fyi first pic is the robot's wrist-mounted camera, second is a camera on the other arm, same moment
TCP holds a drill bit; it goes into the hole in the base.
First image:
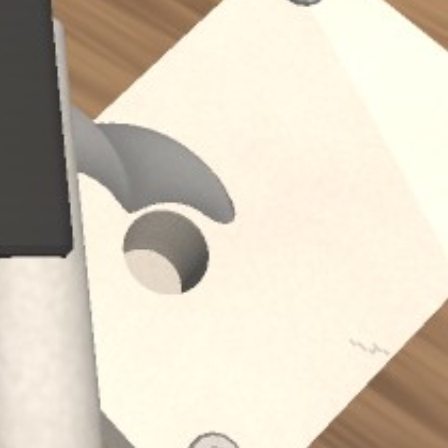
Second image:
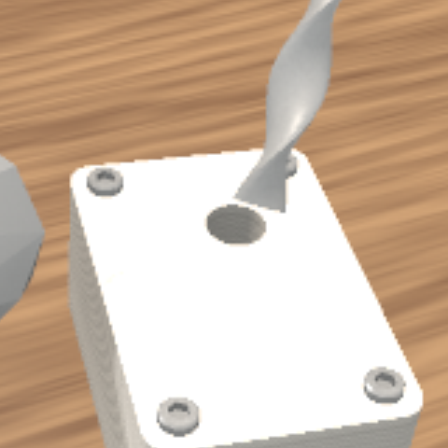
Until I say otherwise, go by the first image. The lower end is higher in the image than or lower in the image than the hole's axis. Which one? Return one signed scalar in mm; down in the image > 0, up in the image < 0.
-4.9
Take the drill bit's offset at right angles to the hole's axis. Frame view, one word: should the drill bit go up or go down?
down
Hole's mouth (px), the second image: [235, 224]
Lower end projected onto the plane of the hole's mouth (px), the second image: [253, 249]
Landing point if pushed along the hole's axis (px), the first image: [194, 210]
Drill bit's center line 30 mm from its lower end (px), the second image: [318, 20]
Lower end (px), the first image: [205, 192]
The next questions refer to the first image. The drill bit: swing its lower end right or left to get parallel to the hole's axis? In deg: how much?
Left, 34 degrees
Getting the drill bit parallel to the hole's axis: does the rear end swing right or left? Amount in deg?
Right, 34 degrees
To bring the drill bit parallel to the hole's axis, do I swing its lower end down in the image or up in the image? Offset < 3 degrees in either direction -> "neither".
neither
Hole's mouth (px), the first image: [165, 251]
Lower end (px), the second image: [259, 205]
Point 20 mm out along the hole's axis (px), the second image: [248, 127]
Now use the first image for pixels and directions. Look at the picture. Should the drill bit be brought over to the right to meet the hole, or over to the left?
left
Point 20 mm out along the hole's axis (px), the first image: [187, 217]
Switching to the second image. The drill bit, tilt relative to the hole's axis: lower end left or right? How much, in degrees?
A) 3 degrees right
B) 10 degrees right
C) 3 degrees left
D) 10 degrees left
D
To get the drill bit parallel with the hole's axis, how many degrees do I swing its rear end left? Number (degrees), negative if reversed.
10
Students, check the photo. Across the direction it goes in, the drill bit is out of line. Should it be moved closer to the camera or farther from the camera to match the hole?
Farther
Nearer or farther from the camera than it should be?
nearer
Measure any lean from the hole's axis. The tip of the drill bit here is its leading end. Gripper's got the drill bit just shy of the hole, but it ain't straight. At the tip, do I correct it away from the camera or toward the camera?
Away
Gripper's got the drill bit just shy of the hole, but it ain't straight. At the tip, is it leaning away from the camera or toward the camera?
Toward
